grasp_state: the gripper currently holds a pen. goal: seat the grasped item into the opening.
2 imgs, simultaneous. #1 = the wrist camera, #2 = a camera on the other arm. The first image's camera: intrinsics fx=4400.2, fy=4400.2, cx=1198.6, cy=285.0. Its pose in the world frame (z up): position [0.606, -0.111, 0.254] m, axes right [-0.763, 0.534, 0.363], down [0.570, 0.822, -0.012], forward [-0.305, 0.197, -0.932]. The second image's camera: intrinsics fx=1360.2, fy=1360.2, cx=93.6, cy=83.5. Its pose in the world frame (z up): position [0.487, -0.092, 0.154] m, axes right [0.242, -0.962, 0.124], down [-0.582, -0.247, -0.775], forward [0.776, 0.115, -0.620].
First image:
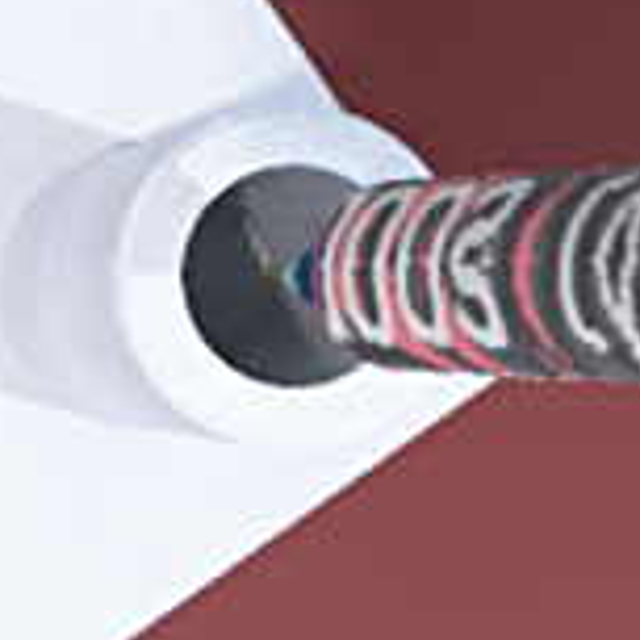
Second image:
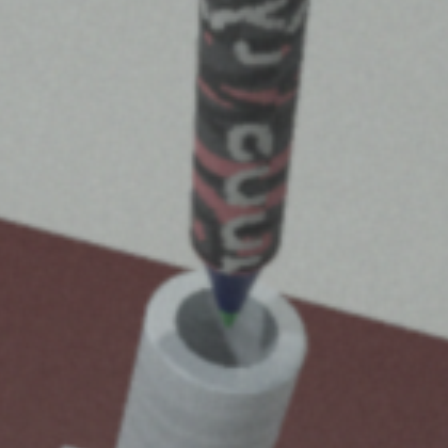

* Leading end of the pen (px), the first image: [293, 276]
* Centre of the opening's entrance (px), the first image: [295, 276]
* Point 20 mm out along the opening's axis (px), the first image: [381, 269]
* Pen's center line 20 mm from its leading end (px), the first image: [469, 275]
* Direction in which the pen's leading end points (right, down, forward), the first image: [-0.53, 0.00, 0.85]
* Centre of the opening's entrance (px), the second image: [227, 326]
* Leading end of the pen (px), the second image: [228, 324]
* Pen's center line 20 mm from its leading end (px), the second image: [239, 185]
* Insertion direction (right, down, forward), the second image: [-0.12, 0.77, 0.62]
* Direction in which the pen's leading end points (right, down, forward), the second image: [0.02, 0.71, 0.71]
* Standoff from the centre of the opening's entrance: 0.2 mm
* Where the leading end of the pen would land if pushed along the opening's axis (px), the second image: [228, 325]
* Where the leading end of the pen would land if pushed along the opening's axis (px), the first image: [292, 276]
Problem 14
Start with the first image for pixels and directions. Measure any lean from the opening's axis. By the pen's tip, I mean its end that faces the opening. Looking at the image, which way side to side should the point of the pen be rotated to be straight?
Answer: Right
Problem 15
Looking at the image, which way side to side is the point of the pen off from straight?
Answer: Left
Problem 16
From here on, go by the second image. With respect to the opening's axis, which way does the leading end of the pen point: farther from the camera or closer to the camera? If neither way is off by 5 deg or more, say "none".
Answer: Farther
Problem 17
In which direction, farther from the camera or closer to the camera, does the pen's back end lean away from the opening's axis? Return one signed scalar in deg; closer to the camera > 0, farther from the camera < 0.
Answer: +9
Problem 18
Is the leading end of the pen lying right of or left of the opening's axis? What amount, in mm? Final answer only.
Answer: 0.1 mm right
